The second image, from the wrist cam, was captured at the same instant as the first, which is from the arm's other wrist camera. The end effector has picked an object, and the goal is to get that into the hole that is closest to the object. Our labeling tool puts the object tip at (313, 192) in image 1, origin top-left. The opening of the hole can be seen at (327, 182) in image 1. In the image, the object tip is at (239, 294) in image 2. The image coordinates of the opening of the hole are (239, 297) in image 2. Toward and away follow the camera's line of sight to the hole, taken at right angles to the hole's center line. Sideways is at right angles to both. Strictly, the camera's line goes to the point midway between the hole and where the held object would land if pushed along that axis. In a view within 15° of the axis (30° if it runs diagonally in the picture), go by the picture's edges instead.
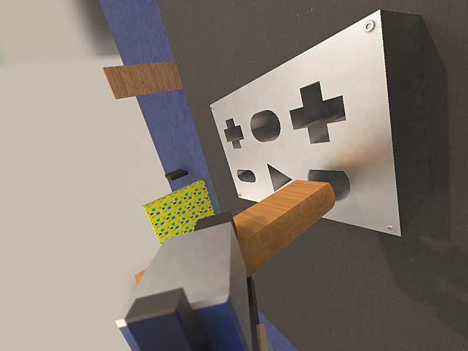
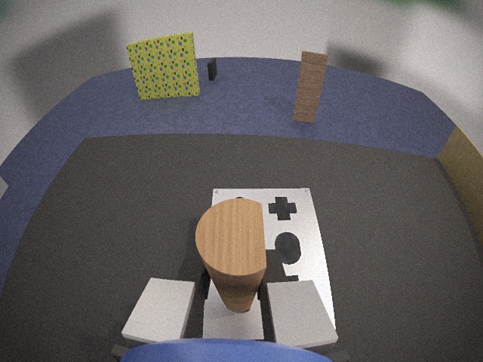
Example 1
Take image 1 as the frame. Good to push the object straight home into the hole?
Yes. It's lined up and straight, so guide it straight in.
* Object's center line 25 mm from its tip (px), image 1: (294, 205)
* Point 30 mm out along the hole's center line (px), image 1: (307, 196)
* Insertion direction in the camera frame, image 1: [0.78, -0.38, 0.50]
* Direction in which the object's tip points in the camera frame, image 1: [0.79, -0.36, 0.49]
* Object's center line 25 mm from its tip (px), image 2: (239, 289)
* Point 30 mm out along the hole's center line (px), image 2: (239, 292)
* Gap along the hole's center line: 22.4 mm
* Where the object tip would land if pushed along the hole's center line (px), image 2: (239, 297)
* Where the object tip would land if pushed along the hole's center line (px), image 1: (327, 182)

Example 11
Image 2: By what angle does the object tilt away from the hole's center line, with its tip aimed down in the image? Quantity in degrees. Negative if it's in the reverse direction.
+1.1

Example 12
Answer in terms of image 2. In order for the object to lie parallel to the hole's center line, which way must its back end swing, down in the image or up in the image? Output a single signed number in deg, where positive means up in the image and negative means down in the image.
-1.1
